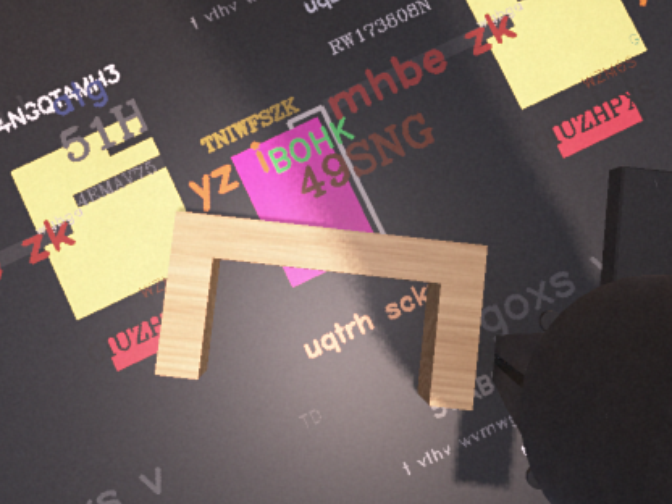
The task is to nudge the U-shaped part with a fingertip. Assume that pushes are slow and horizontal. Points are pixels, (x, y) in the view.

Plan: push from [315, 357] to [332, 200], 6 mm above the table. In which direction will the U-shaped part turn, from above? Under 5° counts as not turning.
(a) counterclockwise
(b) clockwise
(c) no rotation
c
